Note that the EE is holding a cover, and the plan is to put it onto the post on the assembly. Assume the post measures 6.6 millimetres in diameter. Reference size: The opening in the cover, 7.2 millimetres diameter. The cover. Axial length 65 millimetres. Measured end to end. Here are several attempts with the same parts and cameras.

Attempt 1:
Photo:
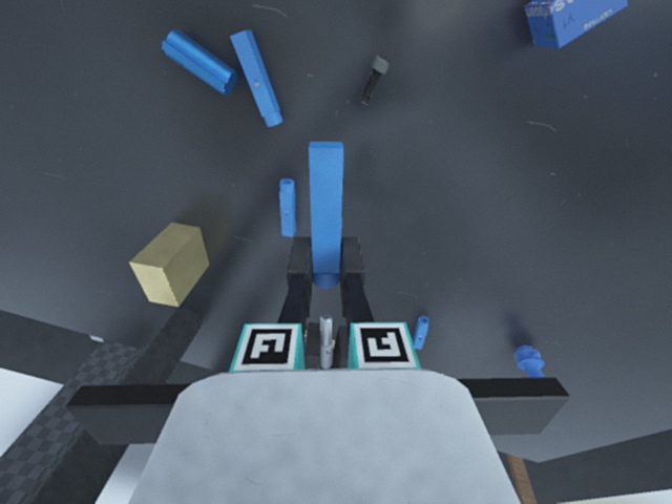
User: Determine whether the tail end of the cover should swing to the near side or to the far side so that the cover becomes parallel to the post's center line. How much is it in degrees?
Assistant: 0 deg
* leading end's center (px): (326, 279)
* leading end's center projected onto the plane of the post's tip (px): (326, 316)

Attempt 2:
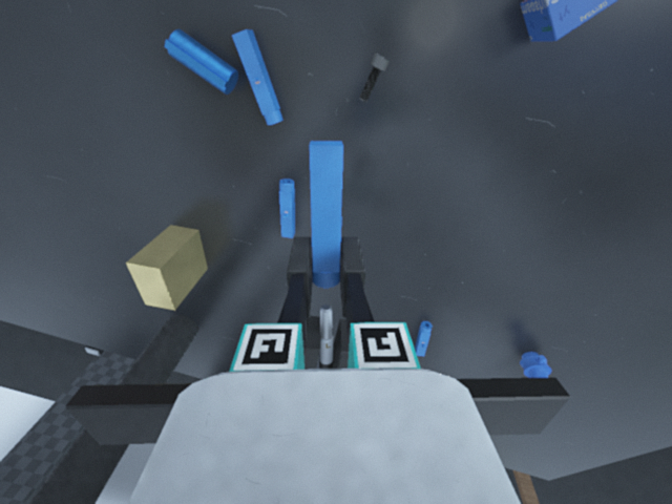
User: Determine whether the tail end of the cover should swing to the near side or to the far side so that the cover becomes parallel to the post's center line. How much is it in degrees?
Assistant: 0 deg
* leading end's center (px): (326, 279)
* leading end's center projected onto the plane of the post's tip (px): (326, 307)

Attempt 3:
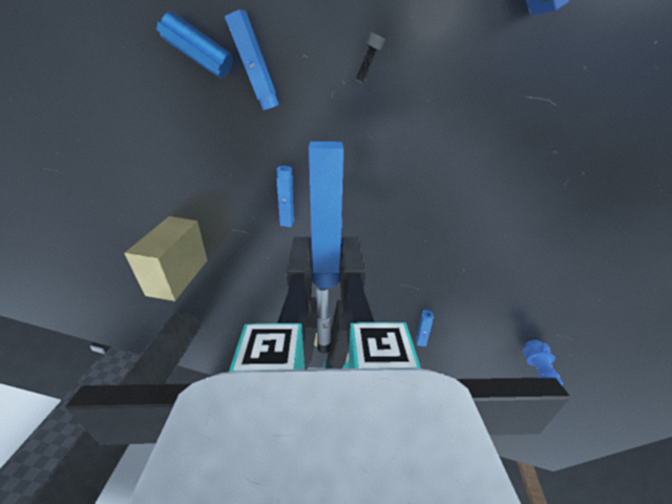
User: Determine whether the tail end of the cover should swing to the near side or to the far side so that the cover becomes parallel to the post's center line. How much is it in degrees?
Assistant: far side, 2 deg
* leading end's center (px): (326, 279)
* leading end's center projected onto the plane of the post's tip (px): (326, 289)

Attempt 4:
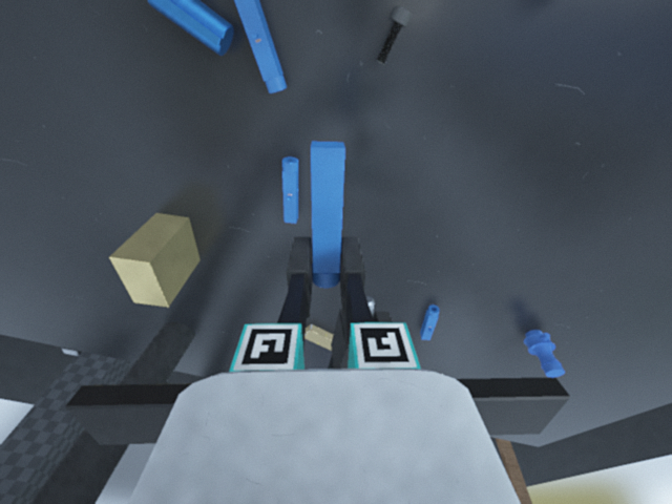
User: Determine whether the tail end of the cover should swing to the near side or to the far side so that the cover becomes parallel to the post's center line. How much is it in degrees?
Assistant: near side, 1 deg
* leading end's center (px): (326, 279)
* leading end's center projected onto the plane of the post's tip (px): (326, 280)

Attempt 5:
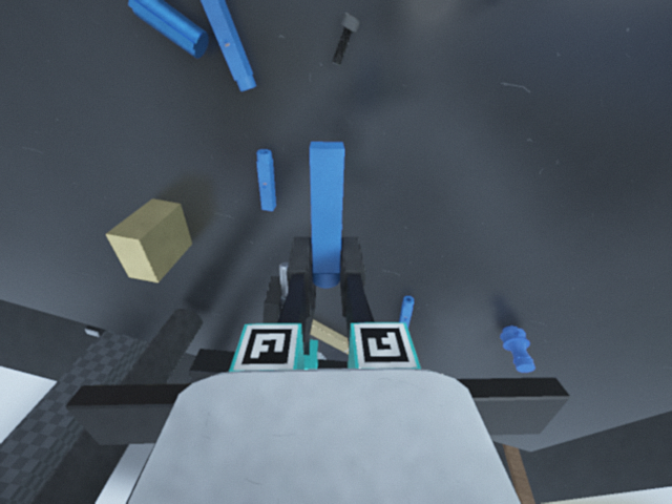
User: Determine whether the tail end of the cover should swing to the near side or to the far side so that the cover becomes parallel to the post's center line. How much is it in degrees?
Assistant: far side, 1 deg
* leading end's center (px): (326, 279)
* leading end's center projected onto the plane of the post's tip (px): (326, 279)

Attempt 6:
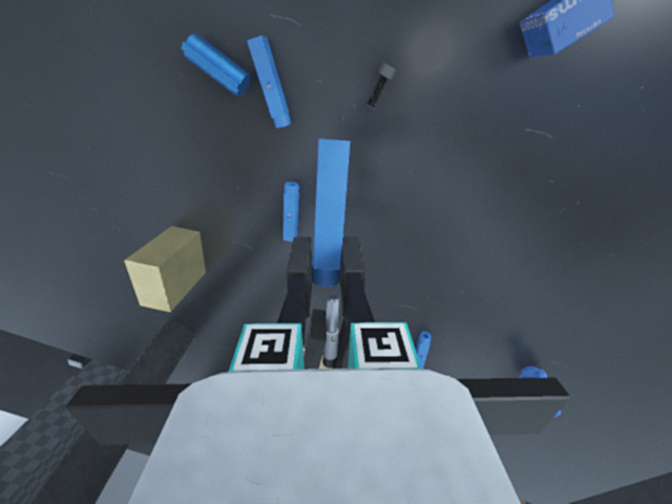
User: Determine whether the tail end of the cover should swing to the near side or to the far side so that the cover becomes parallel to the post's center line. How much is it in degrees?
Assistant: near side, 7 deg
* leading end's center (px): (325, 280)
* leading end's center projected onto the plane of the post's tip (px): (324, 301)

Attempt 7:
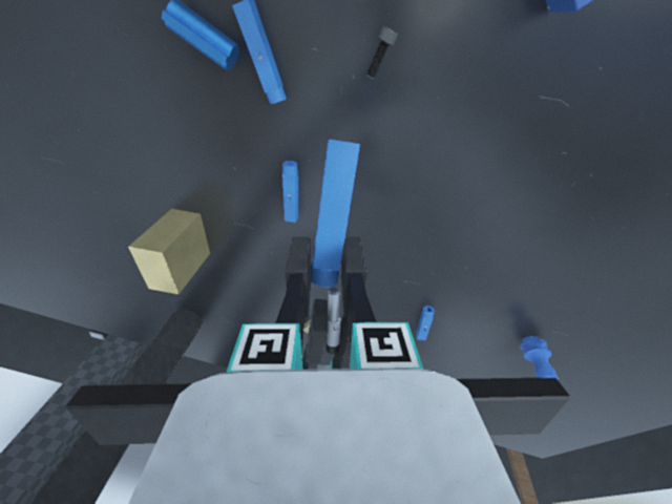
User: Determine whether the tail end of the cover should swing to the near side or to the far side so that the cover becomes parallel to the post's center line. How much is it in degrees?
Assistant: near side, 12 deg
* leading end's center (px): (323, 280)
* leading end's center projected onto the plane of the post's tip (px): (323, 295)

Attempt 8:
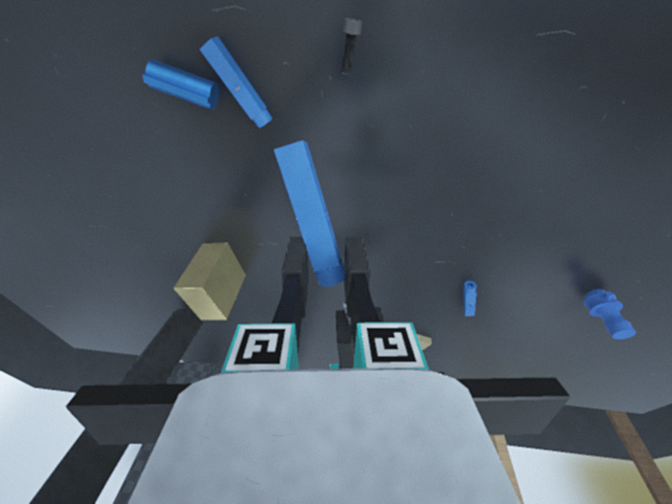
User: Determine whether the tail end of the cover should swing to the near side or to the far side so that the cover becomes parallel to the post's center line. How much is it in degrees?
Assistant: near side, 17 deg
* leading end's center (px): (332, 280)
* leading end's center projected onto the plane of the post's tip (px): (341, 306)
